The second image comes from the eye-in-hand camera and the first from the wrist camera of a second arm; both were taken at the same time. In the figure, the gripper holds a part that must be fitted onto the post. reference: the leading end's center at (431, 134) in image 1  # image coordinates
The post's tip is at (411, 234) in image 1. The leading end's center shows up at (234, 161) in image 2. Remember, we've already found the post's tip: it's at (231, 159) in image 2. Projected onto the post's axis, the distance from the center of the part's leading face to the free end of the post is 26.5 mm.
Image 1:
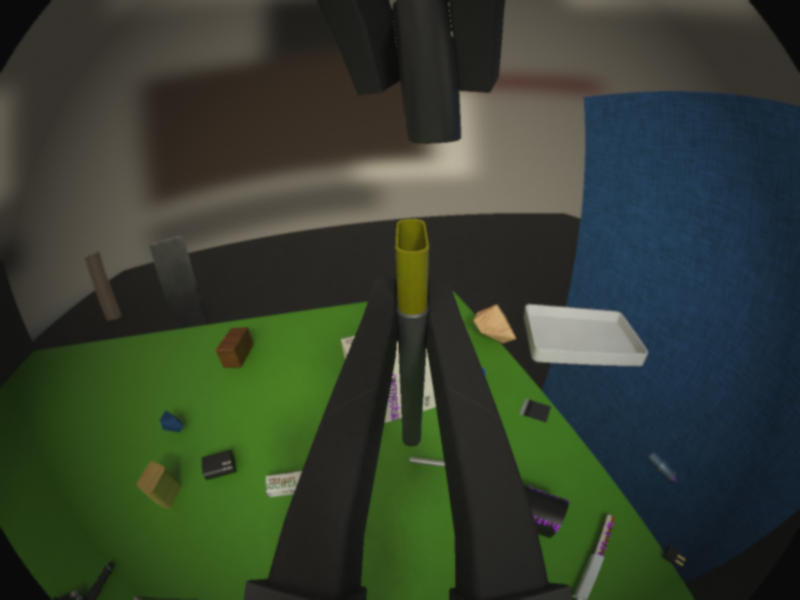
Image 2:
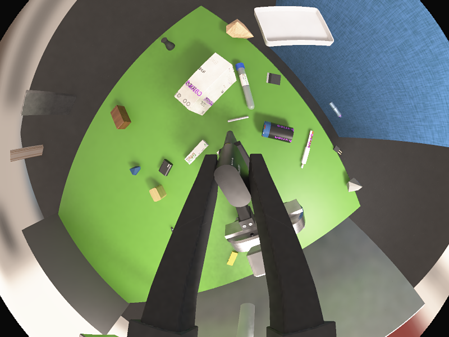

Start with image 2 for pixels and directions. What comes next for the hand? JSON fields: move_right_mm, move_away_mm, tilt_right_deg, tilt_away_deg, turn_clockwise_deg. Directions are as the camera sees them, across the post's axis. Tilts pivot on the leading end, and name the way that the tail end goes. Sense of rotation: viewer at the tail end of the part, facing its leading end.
{"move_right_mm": -2.7, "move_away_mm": 7.1, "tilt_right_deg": 2, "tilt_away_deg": -5, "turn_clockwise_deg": 2}
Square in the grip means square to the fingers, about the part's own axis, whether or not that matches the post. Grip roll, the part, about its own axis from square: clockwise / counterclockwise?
counterclockwise
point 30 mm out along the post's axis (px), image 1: (409, 122)
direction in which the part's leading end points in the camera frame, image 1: [0.10, 0.74, 0.66]
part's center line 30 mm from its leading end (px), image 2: (233, 183)
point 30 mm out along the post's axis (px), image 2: (230, 172)
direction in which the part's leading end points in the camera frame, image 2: [0.08, -0.44, 0.89]
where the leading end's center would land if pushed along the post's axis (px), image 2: (234, 151)
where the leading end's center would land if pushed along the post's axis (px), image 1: (429, 226)
